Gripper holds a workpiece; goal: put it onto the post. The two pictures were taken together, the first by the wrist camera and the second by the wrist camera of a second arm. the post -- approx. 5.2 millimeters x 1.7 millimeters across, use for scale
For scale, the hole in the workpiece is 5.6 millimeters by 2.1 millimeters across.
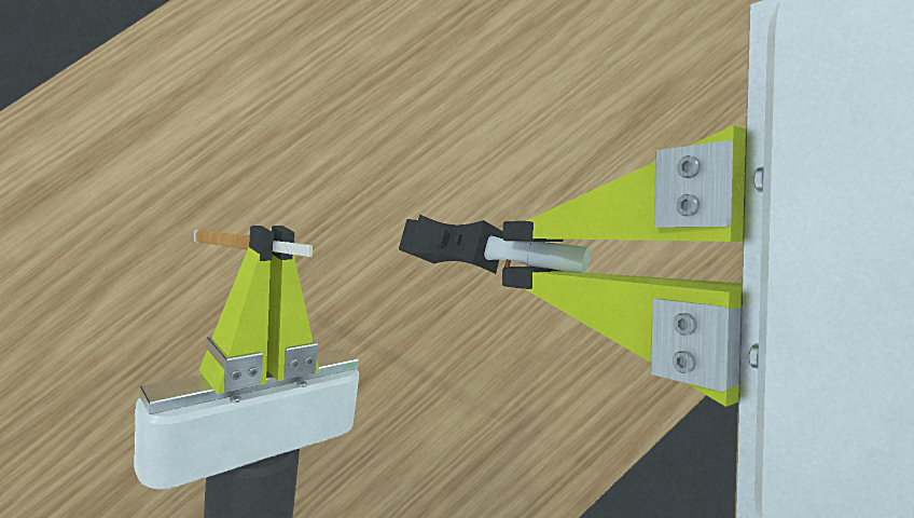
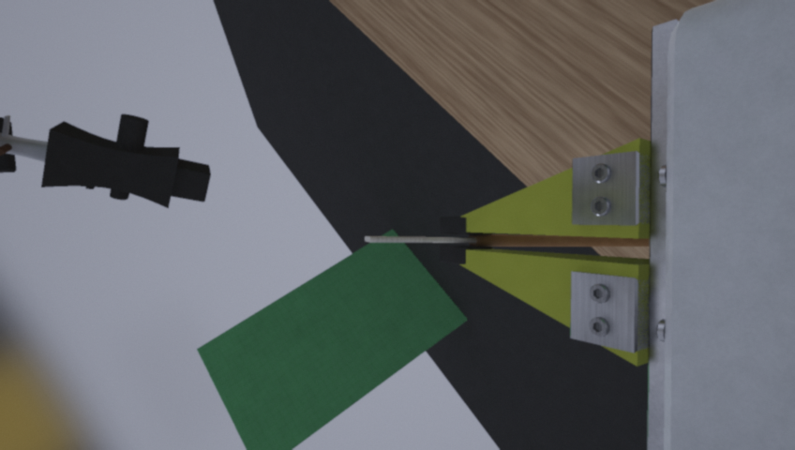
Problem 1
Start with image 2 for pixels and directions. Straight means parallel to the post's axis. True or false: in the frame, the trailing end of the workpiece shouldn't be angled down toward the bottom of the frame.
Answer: False

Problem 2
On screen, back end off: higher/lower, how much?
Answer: Higher, 8°

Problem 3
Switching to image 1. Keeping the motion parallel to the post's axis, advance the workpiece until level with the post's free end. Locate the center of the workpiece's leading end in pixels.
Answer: [343, 232]

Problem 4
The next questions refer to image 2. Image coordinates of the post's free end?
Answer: [367, 239]

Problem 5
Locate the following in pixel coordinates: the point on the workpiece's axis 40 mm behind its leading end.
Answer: [41, 150]

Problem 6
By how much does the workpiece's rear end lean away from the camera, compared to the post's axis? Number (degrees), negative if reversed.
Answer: -3

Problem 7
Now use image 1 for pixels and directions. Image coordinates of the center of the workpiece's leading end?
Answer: [409, 237]

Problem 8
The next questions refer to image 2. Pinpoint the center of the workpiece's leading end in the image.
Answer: [207, 183]

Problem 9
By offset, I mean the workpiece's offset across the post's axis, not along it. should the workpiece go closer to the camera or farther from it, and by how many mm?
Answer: closer to the camera, 8 mm

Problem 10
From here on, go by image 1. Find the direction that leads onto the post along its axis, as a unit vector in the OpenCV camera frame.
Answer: [-0.68, -0.06, 0.73]

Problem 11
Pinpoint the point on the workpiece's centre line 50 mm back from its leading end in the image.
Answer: [521, 251]

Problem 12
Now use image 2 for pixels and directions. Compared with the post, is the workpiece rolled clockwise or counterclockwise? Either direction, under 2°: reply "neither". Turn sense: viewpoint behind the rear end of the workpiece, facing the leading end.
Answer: clockwise

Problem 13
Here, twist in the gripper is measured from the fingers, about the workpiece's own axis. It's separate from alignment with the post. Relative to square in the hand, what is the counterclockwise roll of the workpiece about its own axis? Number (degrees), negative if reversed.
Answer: -16

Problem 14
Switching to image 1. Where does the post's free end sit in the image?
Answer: [310, 251]

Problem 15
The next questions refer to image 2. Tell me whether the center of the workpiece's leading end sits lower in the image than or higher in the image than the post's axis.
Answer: higher

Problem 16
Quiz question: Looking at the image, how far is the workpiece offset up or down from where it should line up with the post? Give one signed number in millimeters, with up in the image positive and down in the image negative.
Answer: +16 mm

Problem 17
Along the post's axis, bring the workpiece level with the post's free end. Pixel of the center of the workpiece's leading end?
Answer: [360, 191]

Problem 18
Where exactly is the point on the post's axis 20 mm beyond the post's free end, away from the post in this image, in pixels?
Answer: [306, 238]

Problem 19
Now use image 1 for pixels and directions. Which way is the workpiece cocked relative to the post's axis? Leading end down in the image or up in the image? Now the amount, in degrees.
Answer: up, 2°

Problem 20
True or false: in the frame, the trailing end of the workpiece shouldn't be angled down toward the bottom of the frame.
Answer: True

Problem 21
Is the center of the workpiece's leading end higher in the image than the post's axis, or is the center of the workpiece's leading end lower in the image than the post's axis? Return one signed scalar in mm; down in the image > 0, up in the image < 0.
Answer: -10
